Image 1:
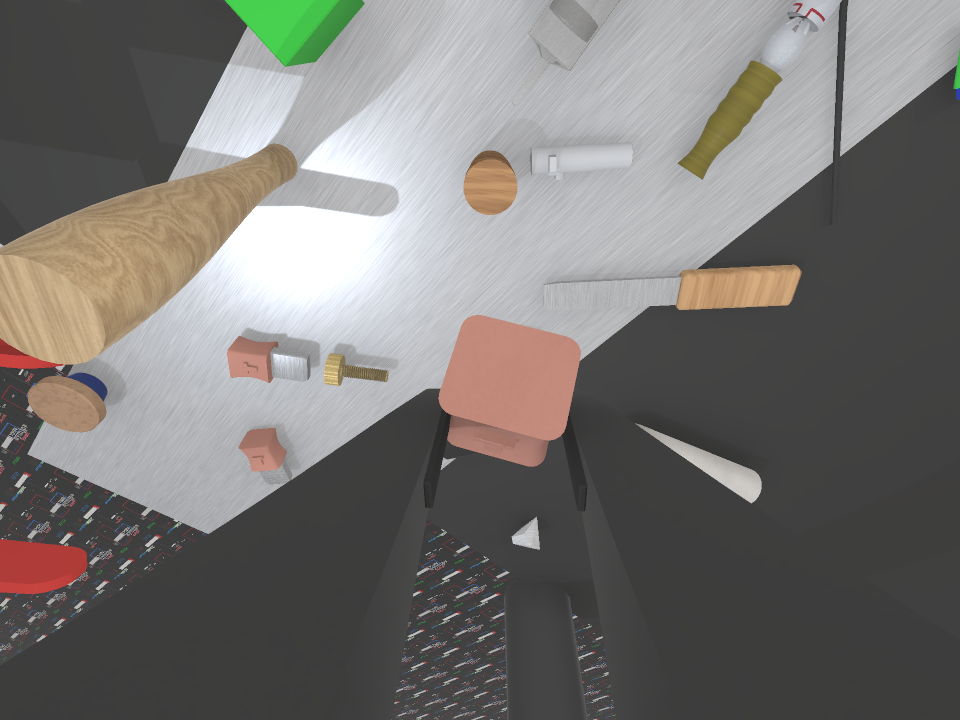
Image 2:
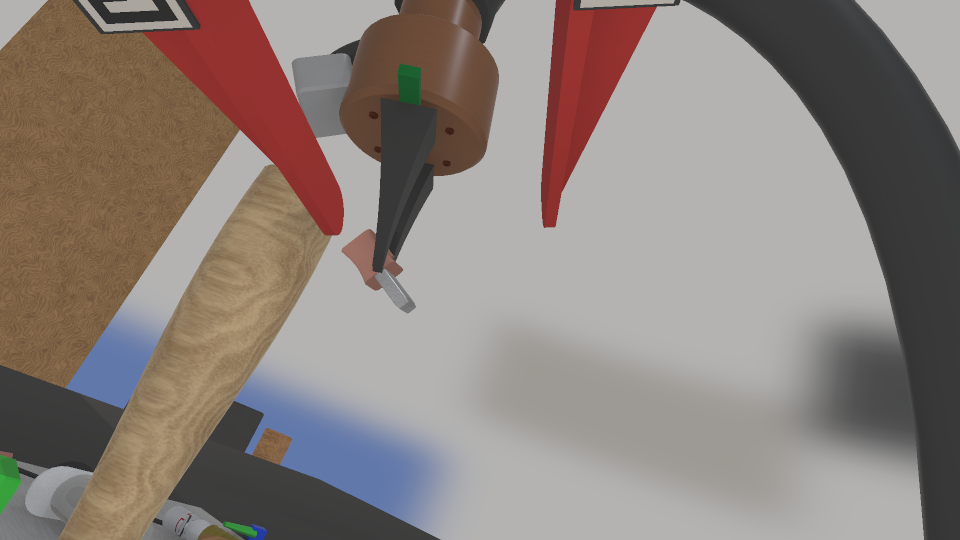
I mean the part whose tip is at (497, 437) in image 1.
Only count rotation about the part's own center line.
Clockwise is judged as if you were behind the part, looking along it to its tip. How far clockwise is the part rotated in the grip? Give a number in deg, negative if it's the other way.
14
